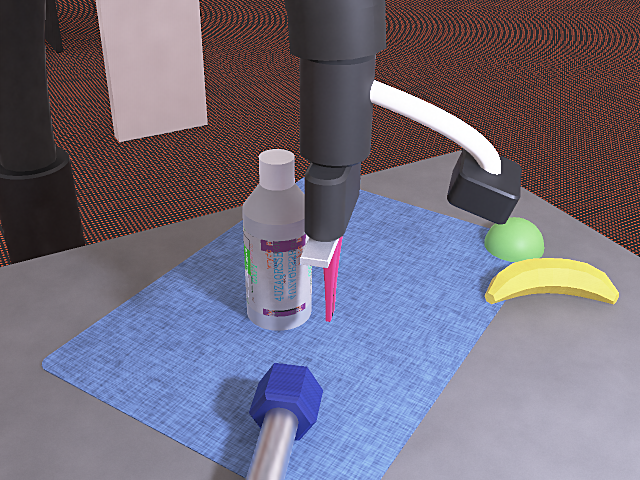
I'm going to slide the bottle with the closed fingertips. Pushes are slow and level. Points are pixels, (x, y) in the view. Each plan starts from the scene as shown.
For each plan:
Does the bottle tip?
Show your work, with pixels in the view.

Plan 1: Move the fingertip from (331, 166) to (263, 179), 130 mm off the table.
Center of mass: (278, 251)
The push is 130 mm up, and the edge of the base is 28 mm past the center of mass.
Tipping takes table friction over about 0.2, and most tables have more.
Answer: Yes

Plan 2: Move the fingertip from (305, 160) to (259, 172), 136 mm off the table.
Center of mass: (278, 251)
The push is 136 mm up, and the edge of the base is 28 mm past the center of mass.
Tipping takes table friction over about 0.2, and most tables have more.
Answer: Yes
